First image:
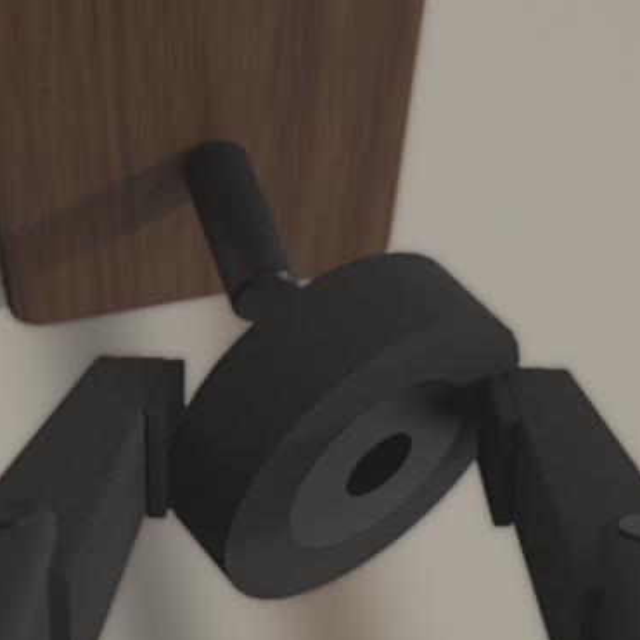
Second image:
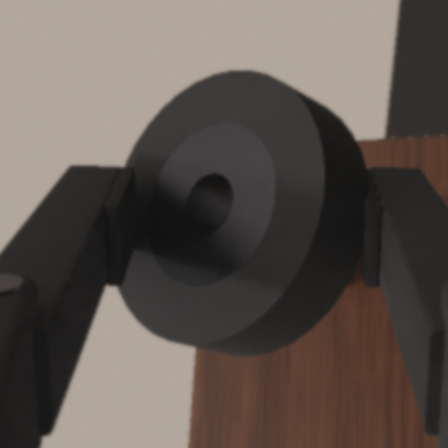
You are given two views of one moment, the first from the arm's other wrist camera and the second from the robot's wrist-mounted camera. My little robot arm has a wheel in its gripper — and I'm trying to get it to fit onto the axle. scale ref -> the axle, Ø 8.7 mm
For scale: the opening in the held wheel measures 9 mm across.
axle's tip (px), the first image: (267, 301)
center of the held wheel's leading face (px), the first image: (312, 394)
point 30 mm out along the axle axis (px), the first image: (345, 505)
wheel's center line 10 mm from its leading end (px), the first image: (369, 455)
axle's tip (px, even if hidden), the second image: (294, 234)
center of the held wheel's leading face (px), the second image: (260, 224)
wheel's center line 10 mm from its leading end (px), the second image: (216, 206)
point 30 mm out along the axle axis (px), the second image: (233, 177)
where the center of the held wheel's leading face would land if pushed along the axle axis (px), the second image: (293, 252)
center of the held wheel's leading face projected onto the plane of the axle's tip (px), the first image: (269, 283)

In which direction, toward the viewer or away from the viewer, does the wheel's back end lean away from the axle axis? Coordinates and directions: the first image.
away

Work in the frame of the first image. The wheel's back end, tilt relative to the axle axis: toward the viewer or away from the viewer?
away

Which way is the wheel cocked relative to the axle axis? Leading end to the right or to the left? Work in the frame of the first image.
left

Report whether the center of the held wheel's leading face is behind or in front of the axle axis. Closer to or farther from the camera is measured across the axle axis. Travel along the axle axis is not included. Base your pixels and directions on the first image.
in front

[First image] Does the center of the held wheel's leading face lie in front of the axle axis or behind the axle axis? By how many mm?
2.9 mm in front
